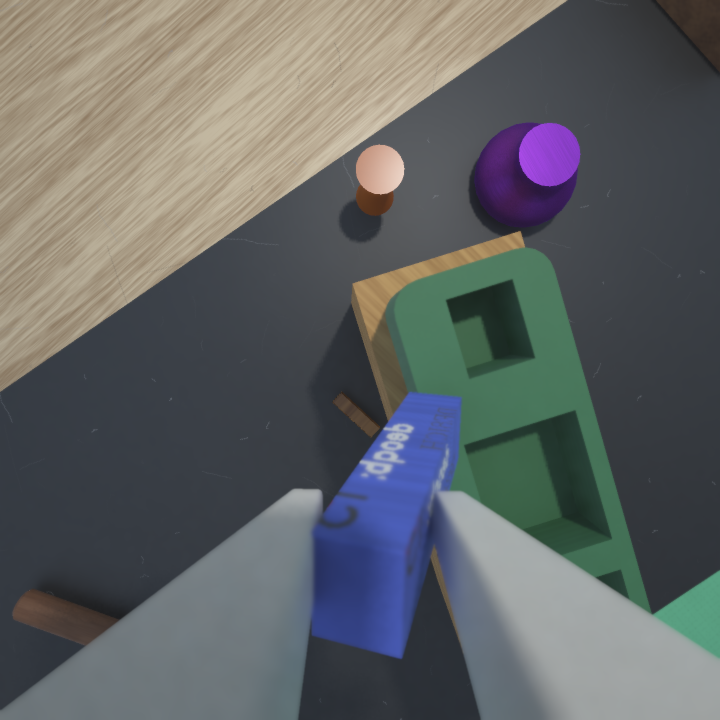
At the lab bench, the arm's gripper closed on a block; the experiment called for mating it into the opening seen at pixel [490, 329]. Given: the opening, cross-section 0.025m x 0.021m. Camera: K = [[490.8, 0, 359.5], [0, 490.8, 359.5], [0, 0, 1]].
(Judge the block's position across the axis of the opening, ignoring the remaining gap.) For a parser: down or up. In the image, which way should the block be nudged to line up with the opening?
up
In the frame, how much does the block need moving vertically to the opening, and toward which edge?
28.3 mm, toward the top edge
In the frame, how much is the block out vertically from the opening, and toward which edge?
28.3 mm, toward the bottom edge
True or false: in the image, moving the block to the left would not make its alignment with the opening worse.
False
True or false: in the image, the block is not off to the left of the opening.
False
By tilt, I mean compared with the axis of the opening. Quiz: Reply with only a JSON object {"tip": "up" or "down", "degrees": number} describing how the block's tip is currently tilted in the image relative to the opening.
{"tip": "up", "degrees": 10}
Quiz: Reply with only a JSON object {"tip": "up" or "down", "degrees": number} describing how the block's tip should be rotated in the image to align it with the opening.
{"tip": "down", "degrees": 10}
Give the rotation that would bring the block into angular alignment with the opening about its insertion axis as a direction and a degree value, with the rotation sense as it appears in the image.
anticlockwise 19 deg
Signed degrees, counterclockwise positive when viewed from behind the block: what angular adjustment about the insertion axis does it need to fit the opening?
+19
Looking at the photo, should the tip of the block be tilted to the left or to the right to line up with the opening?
To the left.
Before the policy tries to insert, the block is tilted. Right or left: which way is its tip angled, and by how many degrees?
Right, 19 degrees
